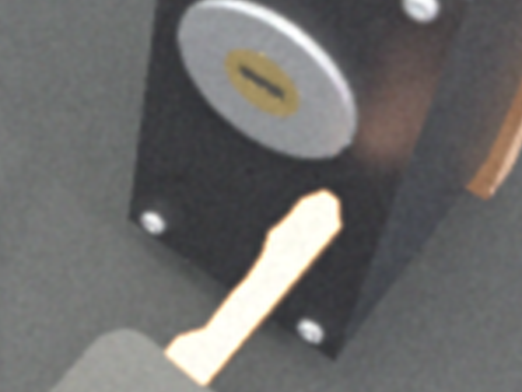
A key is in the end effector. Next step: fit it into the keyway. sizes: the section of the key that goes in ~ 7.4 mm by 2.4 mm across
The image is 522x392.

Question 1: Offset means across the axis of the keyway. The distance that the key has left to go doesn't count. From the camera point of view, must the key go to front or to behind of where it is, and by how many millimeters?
To front, 7.1 mm
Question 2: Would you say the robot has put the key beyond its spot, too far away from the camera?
Yes
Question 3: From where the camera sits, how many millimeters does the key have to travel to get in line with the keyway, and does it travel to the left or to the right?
19.0 mm, to the left
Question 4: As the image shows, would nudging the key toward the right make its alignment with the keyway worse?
Yes
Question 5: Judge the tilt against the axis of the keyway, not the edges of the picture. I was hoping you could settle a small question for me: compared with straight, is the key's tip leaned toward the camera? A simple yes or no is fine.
Yes
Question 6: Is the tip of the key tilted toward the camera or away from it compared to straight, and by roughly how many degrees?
Toward the camera, 20°
